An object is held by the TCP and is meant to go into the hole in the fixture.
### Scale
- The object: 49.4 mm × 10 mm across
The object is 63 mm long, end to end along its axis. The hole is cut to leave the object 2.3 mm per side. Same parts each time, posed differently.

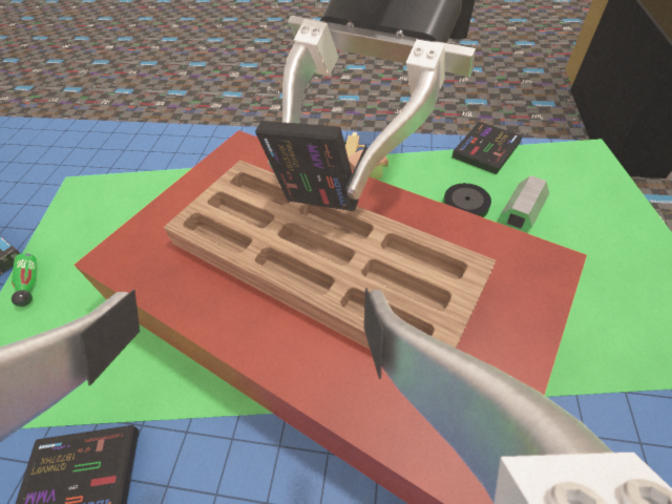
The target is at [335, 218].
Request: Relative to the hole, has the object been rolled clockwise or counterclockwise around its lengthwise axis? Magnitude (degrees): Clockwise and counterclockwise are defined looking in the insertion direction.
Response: 11° counterclockwise

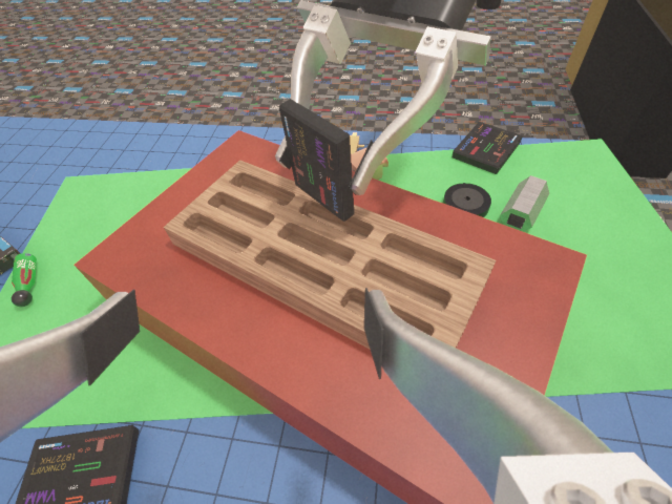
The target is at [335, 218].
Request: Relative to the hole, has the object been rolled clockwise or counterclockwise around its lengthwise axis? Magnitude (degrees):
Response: 16° clockwise

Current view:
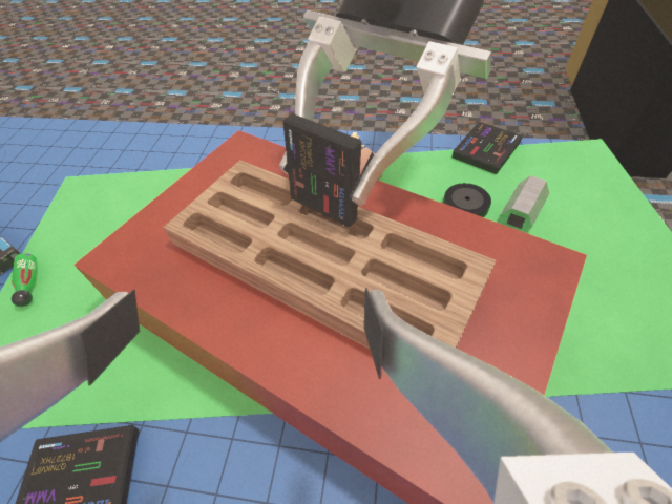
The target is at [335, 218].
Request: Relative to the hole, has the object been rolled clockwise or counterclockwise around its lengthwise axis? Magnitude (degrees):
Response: 2° clockwise

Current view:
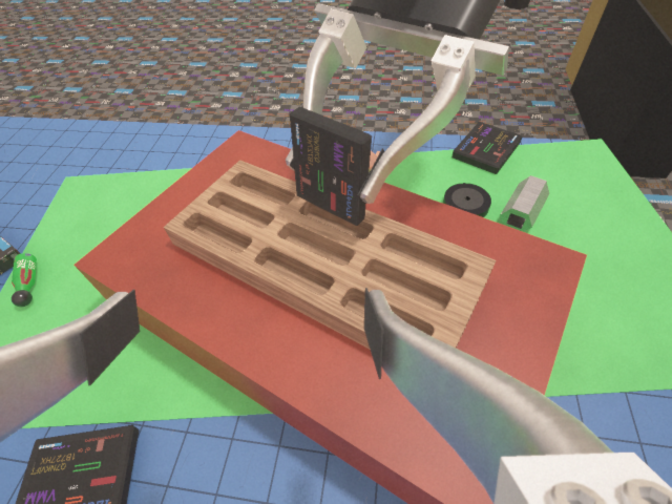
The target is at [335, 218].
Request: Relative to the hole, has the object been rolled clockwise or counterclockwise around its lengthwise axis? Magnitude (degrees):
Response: 3° clockwise

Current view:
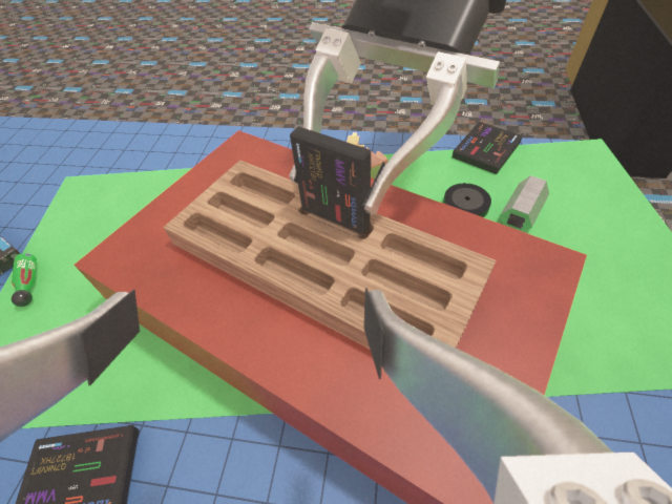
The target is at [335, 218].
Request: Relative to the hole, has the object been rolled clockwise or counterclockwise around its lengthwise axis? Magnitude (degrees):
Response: 0°
